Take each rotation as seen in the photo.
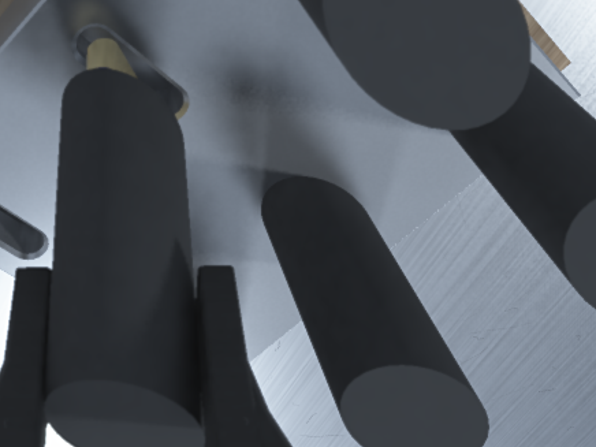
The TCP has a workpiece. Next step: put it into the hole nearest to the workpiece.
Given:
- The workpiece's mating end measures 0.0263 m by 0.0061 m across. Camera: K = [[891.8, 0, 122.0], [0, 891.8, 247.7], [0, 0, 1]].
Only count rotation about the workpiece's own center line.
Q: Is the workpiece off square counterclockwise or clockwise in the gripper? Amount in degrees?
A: Counterclockwise, 23 degrees
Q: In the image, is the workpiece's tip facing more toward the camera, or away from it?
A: Away
